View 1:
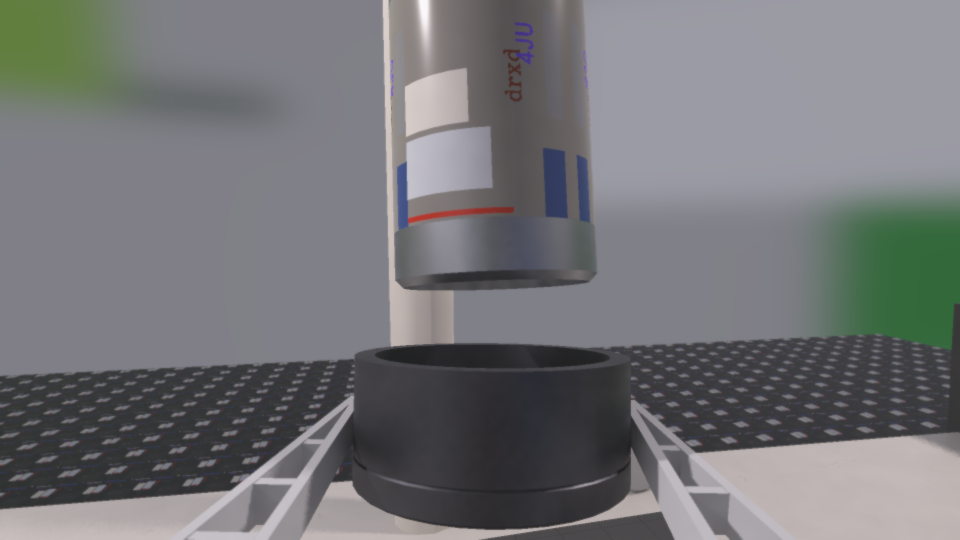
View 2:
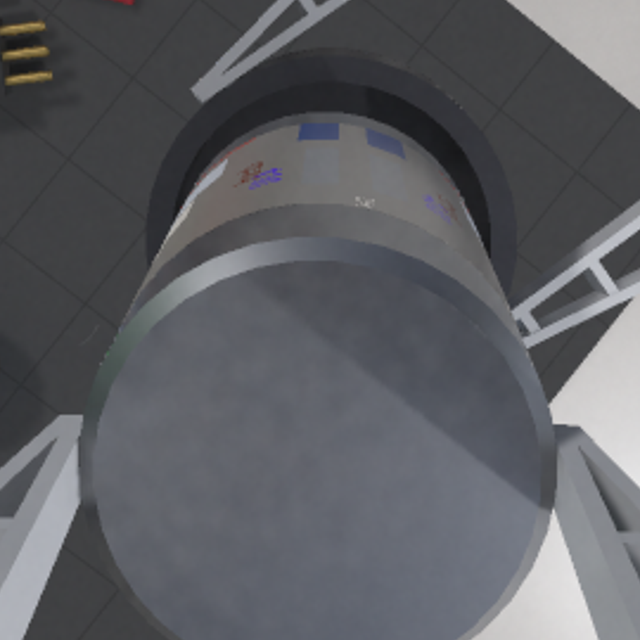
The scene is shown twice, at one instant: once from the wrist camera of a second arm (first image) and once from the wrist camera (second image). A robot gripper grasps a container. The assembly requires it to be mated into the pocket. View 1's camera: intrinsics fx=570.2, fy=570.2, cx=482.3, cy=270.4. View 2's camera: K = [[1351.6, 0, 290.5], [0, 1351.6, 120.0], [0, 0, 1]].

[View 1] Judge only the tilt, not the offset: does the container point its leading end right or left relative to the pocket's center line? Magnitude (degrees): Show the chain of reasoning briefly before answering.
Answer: Leading end at (496, 285)
50 mm back along its center line: (489, 97)
If it were straight, that would be at (498, 95)
The difference has a component of 8.7 px left
At about 3.79 px/mm, that's 8.7 / 3.79 = 2.3 mm
Its tail end leans asin(2.3 / 50) = 3° that way, so its leading end points right
Answer: right, 3 degrees

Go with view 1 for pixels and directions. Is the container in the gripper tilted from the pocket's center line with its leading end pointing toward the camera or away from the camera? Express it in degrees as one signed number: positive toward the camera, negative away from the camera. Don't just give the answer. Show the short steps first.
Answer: Leading end at (496, 285)
50 mm back along its center line: (489, 97)
If it were straight, that would be at (498, 95)
The difference has a component of 2.0 px away from the camera
At about 1.33 px/mm, that's 2.0 / 1.33 = 1.5 mm
Its tail end leans asin(1.5 / 50) = 2° that way, so its leading end points toward the camera
Answer: 2
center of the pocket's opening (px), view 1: (492, 353)
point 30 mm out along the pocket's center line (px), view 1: (493, 237)
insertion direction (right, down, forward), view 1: [-0.01, 1.00, -0.05]
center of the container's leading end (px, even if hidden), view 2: (324, 257)
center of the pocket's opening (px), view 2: (330, 241)
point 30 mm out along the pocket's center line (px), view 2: (329, 276)
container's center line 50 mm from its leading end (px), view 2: (321, 353)
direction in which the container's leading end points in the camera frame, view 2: [0.03, -0.16, 0.99]
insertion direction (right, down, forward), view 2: [0.04, -0.10, 0.99]
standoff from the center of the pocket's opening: 17.5 mm
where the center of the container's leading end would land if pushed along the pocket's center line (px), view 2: (326, 238)
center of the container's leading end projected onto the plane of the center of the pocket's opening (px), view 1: (495, 353)

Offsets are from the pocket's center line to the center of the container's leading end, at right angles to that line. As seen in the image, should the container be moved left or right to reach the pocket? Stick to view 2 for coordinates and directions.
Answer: Right

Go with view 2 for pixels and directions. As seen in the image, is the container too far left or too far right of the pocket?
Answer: Too far left

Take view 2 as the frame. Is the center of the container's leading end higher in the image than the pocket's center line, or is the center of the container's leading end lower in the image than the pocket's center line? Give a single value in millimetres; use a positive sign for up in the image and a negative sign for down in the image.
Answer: 0.5

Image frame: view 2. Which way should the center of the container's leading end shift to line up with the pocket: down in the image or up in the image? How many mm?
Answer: down, 0.5 mm
